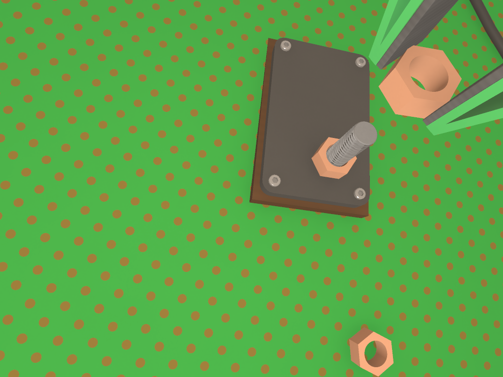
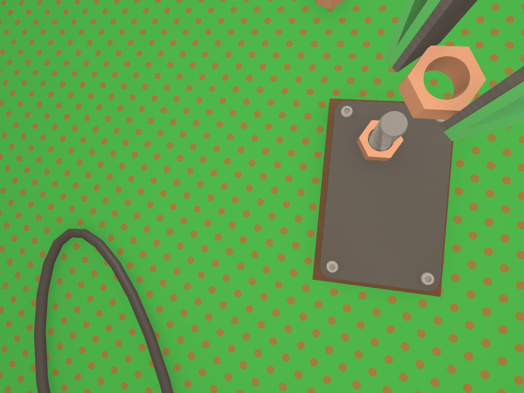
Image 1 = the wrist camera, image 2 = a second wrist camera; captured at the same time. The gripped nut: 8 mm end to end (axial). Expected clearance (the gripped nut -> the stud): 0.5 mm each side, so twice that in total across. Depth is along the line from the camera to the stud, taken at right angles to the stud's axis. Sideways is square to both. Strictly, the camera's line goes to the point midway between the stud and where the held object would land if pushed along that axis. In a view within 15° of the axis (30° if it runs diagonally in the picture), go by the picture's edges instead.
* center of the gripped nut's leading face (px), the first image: (408, 92)
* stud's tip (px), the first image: (366, 132)
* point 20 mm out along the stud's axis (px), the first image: (399, 105)
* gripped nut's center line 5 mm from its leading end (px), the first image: (420, 81)
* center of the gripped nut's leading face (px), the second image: (432, 90)
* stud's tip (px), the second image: (394, 123)
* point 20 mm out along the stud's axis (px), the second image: (409, 105)
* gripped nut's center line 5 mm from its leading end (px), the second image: (440, 83)
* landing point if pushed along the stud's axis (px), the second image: (404, 120)
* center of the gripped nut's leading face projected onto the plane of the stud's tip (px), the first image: (357, 134)
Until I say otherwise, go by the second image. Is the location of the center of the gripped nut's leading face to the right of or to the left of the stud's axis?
right
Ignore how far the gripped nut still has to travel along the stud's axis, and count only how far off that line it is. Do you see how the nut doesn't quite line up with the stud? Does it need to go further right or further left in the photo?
It needs to go further left.
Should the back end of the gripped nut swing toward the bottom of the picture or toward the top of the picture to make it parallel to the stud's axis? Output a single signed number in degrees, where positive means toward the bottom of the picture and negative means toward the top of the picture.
-1
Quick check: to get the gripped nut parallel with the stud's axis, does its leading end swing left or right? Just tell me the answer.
right
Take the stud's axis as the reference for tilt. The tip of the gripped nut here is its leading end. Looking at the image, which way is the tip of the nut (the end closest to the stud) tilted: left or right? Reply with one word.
left
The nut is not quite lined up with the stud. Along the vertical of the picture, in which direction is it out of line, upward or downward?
Upward
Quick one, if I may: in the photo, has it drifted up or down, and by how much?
Up, 1.0 mm
